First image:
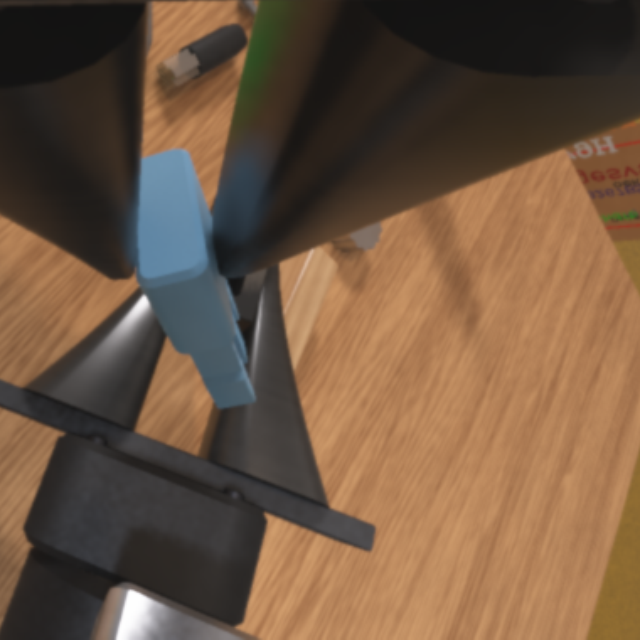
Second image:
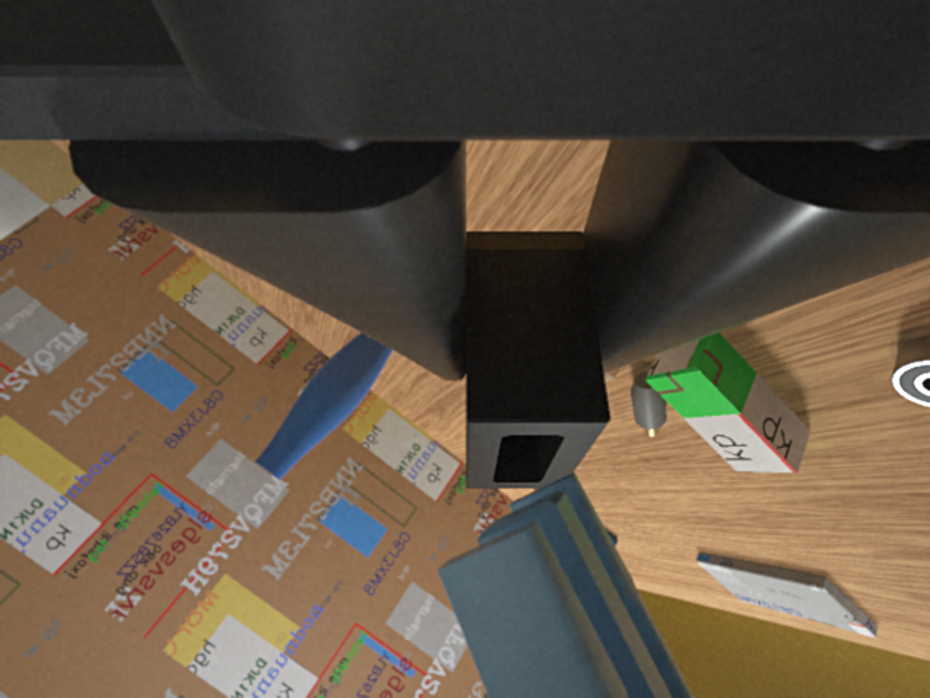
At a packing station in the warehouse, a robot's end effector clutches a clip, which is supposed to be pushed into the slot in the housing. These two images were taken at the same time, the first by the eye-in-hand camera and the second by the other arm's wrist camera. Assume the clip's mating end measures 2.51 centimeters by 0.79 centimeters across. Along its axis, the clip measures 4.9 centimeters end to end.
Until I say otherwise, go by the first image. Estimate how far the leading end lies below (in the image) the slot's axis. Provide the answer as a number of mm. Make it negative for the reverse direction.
30
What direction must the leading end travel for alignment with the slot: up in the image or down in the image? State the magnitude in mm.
Up, 30 mm
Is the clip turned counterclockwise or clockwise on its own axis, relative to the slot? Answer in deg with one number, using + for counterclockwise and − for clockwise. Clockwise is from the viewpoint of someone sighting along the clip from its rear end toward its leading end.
26
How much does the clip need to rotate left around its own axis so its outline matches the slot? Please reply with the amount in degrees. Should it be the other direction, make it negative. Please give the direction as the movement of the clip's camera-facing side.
26
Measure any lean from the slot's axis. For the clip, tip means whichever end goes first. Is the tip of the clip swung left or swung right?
It's swung right.
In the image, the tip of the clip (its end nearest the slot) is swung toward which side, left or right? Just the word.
right
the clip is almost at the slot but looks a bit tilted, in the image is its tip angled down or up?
its tip is angled down.
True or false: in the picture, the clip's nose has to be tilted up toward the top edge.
True
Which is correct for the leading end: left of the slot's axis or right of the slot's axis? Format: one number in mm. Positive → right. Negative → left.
-6
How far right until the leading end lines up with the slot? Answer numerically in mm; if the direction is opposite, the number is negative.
6
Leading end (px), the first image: (228, 357)
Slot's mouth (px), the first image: (237, 245)
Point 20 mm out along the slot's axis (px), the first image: (253, 217)
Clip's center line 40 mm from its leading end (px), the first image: (177, 241)
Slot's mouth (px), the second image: (524, 462)
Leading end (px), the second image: (519, 511)
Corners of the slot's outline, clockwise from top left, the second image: (501, 434), (566, 434), (540, 483), (492, 483)
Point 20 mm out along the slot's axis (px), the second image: (532, 604)
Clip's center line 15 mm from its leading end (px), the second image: (602, 678)
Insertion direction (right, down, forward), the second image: [0.00, -0.87, 0.49]
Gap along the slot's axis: 13 mm
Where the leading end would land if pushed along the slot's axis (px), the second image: (512, 378)
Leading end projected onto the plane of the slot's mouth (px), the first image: (218, 364)
